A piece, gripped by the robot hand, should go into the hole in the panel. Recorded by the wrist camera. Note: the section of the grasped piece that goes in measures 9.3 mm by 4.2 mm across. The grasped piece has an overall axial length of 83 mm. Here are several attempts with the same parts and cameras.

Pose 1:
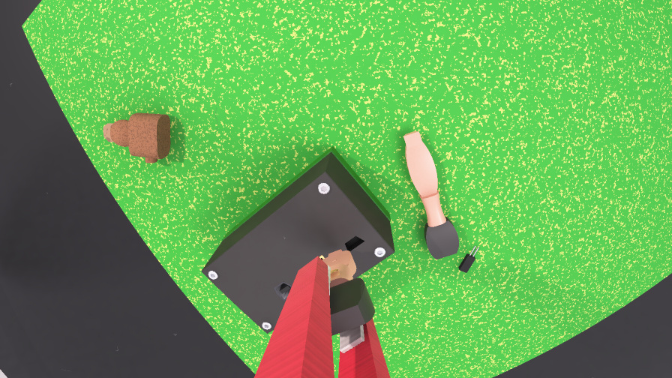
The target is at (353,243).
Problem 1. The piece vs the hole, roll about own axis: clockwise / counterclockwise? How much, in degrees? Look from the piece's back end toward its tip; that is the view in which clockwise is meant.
Clockwise, 18°
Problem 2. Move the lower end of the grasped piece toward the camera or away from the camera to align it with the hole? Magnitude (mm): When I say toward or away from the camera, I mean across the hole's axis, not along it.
Toward, 3.5 mm
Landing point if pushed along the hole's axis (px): (337,248)
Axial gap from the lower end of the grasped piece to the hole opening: 7.1 mm

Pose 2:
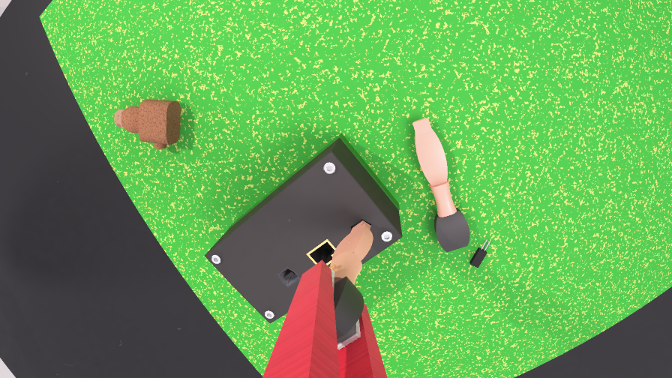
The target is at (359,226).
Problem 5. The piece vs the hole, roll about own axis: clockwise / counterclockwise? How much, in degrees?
0°
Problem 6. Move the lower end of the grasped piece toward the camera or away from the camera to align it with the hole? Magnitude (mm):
Away, 1.3 mm
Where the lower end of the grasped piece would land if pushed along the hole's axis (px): (360,224)
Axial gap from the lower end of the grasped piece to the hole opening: 3.7 mm

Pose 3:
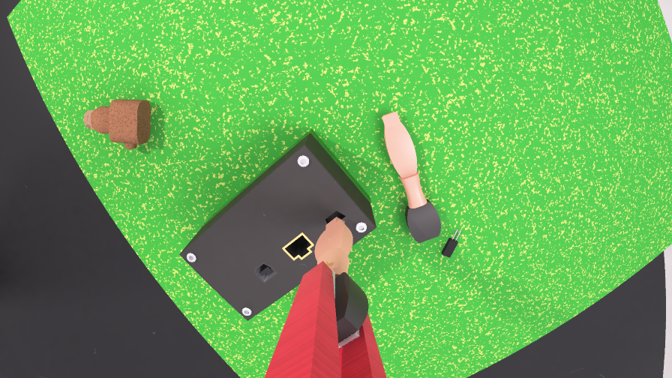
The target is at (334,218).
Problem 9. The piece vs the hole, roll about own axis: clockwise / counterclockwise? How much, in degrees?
0°
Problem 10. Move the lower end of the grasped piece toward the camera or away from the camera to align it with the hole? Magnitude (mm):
0.0 mm
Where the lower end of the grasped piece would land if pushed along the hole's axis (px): (334,218)
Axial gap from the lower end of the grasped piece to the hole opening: 6.5 mm
